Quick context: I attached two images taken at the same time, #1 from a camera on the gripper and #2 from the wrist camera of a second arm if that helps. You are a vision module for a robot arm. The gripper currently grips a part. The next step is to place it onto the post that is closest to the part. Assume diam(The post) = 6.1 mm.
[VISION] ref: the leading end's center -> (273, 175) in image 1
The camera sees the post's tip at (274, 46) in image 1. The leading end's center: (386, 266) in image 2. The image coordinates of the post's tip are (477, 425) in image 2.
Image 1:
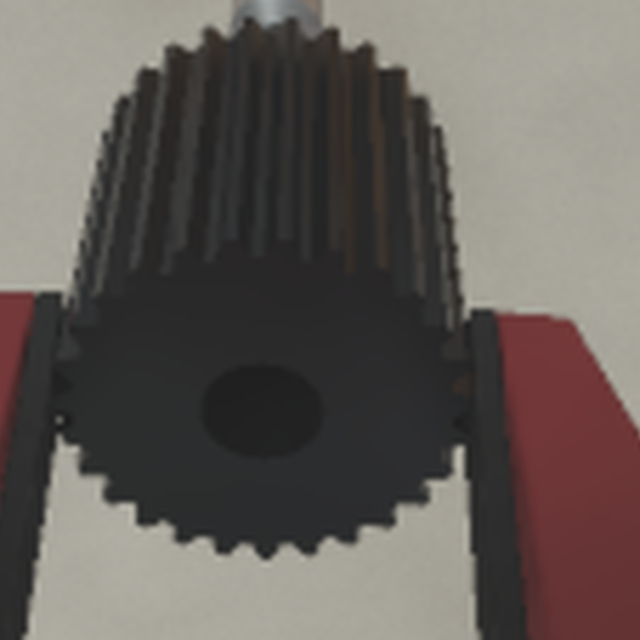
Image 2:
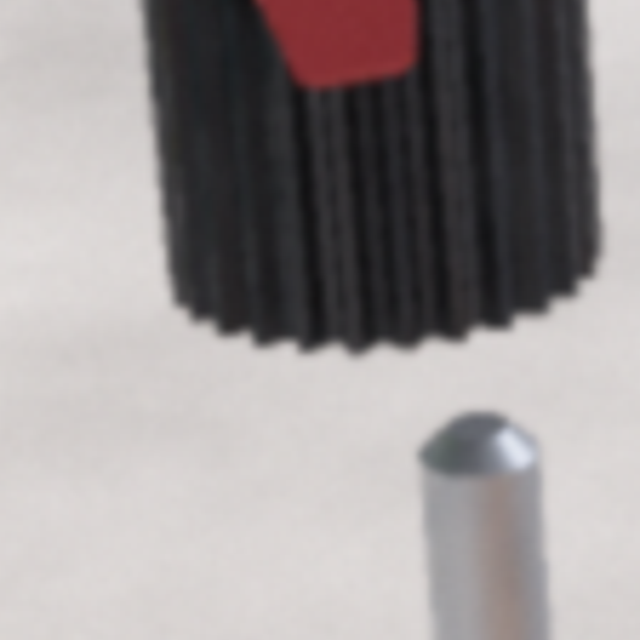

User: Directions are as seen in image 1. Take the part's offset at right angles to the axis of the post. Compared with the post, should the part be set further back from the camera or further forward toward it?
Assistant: Further forward

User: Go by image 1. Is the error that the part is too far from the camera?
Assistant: Yes

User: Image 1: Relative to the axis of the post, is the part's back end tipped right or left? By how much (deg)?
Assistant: 0°

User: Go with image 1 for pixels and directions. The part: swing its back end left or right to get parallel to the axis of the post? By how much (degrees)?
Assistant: 0°
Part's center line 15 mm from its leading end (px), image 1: (266, 329)
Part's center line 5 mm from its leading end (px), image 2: (379, 171)
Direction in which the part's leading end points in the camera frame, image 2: [0.05, 0.95, 0.29]
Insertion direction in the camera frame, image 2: [0.05, 0.95, 0.30]
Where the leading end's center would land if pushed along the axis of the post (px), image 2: (399, 432)
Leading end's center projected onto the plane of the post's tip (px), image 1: (276, 100)
